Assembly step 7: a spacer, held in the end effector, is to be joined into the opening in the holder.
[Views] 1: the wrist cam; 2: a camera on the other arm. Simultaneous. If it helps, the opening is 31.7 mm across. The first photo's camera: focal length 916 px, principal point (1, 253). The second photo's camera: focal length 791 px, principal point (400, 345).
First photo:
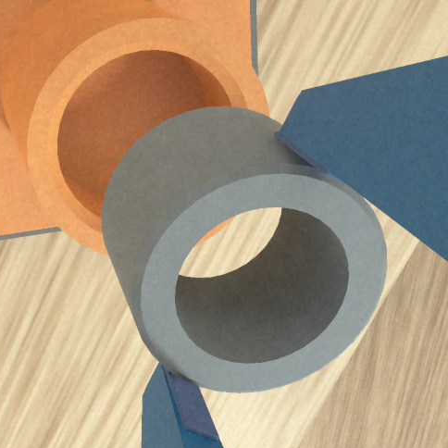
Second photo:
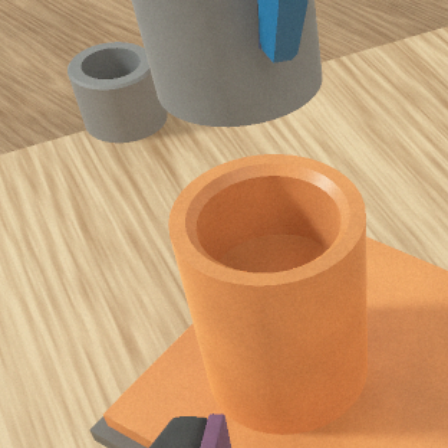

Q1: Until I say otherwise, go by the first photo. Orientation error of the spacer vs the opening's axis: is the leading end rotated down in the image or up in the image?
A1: Up
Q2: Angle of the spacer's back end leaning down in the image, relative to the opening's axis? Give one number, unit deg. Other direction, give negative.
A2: 4.5
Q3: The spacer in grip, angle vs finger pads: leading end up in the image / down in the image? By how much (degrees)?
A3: Up, 4.5°
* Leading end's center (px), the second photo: (240, 82)
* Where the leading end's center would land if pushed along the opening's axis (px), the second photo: (259, 214)
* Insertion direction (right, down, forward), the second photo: [-0.03, 0.63, 0.77]
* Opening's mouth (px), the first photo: (149, 144)
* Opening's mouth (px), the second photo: (268, 214)
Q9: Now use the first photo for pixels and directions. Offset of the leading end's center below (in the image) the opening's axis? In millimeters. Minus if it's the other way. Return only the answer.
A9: 2
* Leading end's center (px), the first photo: (209, 212)
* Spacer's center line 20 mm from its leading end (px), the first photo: (253, 276)
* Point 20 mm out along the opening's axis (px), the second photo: (257, 137)
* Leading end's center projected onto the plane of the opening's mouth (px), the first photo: (154, 153)
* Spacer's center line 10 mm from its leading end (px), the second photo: (231, 30)
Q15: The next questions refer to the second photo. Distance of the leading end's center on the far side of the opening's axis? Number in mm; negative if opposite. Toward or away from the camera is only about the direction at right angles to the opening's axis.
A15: 1
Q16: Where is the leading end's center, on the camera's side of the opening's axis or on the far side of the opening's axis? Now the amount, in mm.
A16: Far side, 1 mm
